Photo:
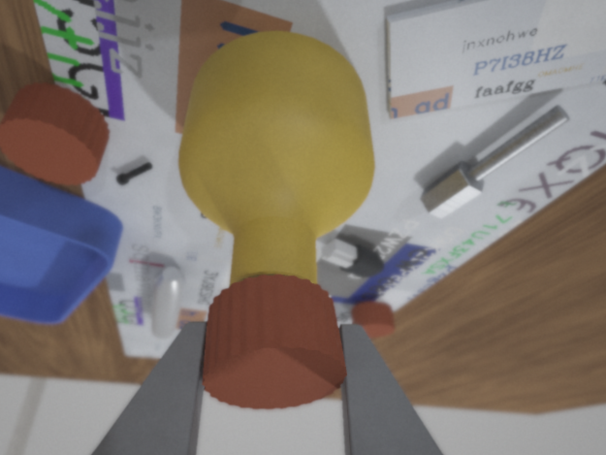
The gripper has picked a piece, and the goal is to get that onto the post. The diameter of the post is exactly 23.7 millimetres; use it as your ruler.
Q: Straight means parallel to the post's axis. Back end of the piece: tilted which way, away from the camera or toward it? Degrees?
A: Toward the camera, 12°
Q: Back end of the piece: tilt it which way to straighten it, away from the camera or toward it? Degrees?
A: Away from the camera, 12°
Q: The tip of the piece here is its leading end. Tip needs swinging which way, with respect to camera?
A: Toward the camera.
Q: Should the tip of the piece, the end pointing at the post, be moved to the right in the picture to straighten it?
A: Yes
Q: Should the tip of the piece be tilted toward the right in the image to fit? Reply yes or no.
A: yes
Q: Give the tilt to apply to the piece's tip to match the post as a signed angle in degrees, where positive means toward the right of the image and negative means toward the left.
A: +4°
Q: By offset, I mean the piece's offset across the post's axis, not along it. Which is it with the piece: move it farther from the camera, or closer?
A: Move it farther from the camera, 6.8 mm.
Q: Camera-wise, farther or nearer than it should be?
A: Nearer
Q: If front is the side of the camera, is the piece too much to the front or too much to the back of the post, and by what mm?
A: Too much to the front, 6.8 mm.
